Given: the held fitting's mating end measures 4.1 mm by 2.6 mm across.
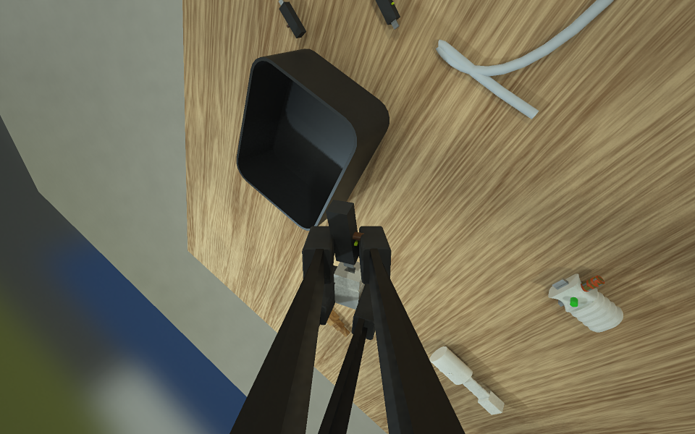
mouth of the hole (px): [350, 269]
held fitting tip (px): [349, 264]
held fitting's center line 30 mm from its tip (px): [340, 208]
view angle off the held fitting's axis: 41°
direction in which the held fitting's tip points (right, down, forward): [0.12, 0.75, 0.65]
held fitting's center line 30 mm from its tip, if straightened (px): [350, 210]
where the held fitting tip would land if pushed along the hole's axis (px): [349, 271]
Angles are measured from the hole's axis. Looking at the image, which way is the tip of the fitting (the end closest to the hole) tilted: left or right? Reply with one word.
right
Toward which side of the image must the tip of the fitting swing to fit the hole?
Left
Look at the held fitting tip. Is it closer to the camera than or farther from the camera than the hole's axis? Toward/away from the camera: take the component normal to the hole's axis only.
closer
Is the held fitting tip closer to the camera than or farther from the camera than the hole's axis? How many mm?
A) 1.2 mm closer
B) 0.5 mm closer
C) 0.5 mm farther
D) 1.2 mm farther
A
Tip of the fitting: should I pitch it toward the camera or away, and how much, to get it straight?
Away, 3°
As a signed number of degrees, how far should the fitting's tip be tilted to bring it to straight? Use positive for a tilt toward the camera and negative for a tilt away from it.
-3°
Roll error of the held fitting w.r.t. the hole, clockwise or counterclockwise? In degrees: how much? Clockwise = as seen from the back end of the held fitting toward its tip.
Can't tell exactly from this view: probably between 16° clockwise and 14° counterclockwise. I'd look again from closer, or from another side.
